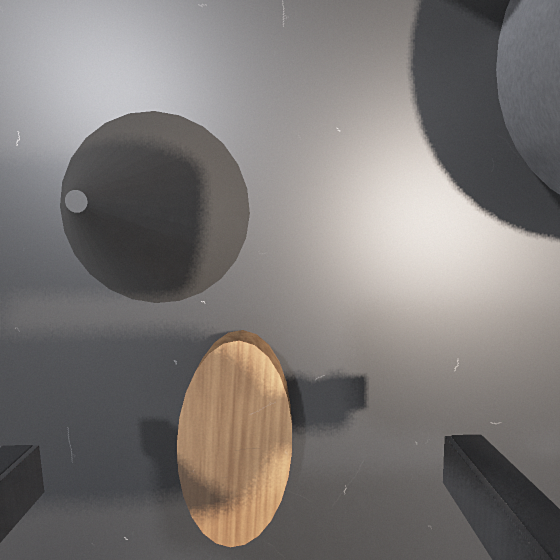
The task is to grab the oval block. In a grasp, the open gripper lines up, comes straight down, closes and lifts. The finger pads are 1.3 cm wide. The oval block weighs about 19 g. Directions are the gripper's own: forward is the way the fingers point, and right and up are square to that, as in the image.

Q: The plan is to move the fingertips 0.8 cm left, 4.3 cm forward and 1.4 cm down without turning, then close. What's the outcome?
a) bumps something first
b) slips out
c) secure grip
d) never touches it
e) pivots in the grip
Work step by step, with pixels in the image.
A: Open fingertips: (92, 432) and (370, 425)
Their height above the table: 0.3 cm
Way in: clear.
The fingers overlap it by 1.0 cm from their tips.
Width at the pads: 3.9 cm
Once gripped, the pads press on it head-on.
Weight: about 19 g
Center of mass: (236, 437), 0.2 cm horizontally from the middle of where it's gripped
The pads can hold that.
Answer: c

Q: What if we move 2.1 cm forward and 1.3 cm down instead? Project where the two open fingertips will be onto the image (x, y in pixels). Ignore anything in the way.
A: (86, 466) and (413, 458)

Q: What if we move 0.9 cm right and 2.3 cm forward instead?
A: (115, 422) and (441, 415)

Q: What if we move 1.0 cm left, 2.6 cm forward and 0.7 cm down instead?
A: (62, 441) and (379, 433)

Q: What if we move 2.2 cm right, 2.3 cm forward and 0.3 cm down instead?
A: (155, 432) and (481, 424)
